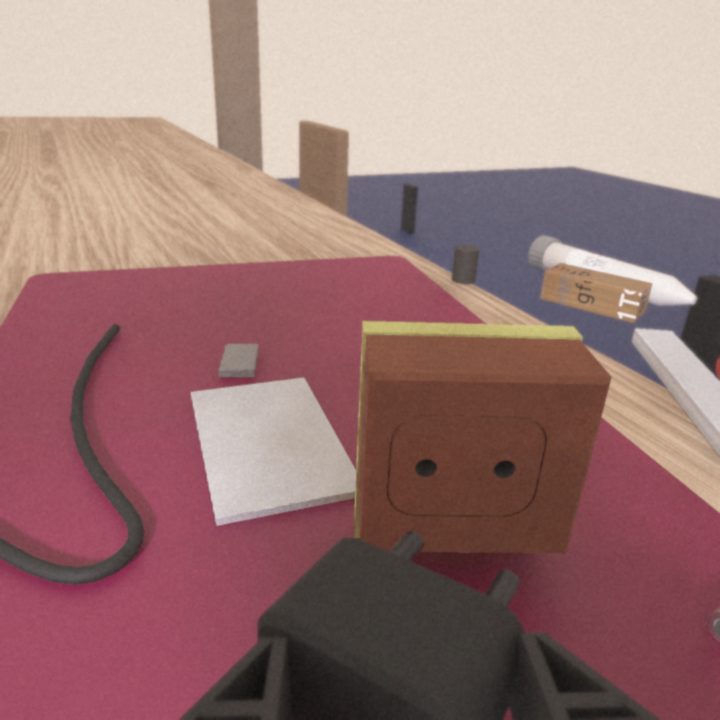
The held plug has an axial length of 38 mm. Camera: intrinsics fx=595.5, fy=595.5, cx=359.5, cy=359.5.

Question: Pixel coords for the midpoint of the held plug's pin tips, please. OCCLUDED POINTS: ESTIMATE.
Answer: (460, 558)
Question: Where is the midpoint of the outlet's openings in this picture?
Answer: (465, 468)
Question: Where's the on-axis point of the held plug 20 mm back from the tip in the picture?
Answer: (409, 628)
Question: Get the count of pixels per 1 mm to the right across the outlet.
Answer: 4.2
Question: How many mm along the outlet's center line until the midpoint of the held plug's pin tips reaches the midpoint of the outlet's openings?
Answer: 33.1 mm
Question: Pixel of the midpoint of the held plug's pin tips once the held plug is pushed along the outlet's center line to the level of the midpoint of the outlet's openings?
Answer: (435, 454)
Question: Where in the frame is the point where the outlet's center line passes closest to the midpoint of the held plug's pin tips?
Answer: (497, 574)
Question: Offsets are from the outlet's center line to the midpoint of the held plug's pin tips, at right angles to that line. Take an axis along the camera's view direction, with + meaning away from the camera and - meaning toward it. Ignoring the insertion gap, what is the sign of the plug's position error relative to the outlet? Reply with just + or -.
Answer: -
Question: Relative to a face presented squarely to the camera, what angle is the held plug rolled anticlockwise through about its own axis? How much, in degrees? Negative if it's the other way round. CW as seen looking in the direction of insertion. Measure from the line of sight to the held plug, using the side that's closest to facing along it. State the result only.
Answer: +22
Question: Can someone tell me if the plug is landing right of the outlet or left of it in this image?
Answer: It's landing left of it.
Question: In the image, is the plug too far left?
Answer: Yes
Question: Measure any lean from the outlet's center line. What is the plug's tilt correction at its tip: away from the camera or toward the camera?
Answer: The tip needs 15° toward the camera.
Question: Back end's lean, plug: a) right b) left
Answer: b
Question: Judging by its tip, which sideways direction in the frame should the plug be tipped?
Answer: Left
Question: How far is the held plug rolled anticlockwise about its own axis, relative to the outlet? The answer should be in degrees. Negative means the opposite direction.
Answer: +2
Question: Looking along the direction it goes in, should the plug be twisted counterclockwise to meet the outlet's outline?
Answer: No.
